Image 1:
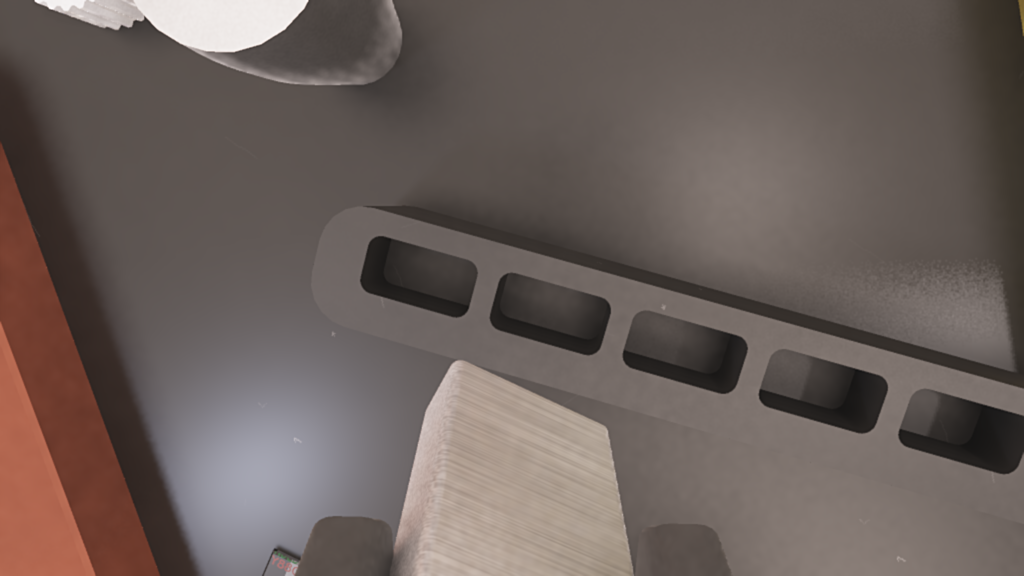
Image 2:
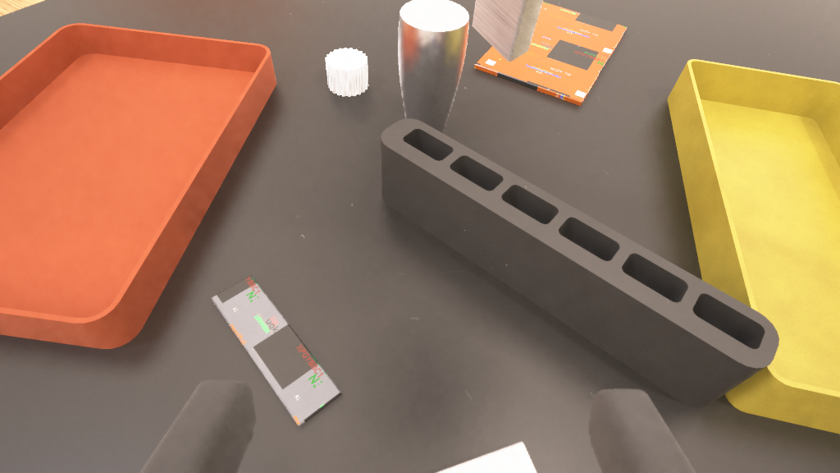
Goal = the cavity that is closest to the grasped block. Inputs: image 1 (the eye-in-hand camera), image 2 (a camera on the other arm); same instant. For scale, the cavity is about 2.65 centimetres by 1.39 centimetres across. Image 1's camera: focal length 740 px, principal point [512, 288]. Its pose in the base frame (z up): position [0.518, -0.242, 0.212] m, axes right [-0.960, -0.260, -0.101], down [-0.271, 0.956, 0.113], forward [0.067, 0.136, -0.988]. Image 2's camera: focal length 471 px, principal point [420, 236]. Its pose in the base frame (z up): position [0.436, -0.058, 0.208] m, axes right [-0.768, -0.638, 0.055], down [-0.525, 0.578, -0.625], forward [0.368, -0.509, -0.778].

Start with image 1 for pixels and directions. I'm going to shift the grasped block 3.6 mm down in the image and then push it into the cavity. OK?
Not yet. That move goes the wrong way. Swing the grasped block's back end 5° left and 16° up in the image, pivoting on its tip. Turn it 13° counterclockwise, as seen from its back end. Move the grasped block 3.6 mm up in the image. Then guide it straight in.
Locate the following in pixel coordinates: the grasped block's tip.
[517, 422]
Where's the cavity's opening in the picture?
[549, 314]
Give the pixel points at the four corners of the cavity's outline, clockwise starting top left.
[502, 269], [614, 300], [597, 358], [486, 326]
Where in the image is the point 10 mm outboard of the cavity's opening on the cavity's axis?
[547, 320]
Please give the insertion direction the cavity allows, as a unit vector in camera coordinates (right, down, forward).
[0.10, -0.11, 0.99]
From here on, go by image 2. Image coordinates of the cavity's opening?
[476, 172]
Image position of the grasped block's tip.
[499, 38]
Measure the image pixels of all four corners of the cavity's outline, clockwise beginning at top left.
[447, 167], [463, 153], [505, 178], [490, 192]
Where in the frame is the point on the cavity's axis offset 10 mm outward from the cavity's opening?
[479, 157]
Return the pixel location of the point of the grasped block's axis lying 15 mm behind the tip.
[506, 5]
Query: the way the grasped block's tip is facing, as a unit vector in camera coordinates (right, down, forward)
[-0.01, 0.38, 0.93]
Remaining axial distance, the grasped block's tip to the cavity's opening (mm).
72.9 mm
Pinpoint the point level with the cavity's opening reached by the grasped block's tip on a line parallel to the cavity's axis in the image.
[472, 176]
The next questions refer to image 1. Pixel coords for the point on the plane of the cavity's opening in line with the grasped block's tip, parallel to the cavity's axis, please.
[546, 329]
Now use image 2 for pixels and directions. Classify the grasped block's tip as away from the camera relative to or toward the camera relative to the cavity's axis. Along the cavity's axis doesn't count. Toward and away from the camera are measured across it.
toward
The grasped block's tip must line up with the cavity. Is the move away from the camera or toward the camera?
away
